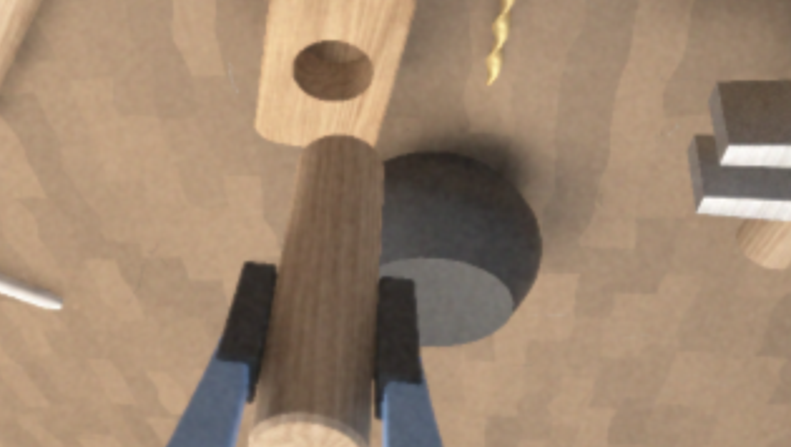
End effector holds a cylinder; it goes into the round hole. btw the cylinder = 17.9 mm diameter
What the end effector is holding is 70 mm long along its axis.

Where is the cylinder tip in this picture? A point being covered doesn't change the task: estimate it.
(340, 166)
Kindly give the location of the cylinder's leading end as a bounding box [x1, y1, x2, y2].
[302, 135, 379, 196]
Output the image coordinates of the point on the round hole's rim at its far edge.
(329, 101)
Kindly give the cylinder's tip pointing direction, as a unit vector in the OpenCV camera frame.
[0.16, -0.65, 0.74]
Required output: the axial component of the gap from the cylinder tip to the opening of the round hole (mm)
28.9 mm
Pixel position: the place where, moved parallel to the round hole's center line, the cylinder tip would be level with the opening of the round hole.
(350, 73)
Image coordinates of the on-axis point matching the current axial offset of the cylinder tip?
(320, 165)
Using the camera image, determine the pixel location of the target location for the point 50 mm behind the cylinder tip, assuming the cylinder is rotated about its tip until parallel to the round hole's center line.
(317, 382)
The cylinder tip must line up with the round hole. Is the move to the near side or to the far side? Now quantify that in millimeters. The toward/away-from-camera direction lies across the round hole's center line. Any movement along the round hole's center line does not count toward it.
far side, 0.1 mm
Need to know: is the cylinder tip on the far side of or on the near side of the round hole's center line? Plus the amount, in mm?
near side, 0.1 mm
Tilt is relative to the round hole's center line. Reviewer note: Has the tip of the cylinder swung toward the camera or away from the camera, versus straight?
The tip has swung 10.5° away from the camera.
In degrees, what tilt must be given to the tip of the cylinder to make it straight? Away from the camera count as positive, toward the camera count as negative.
-10.5°
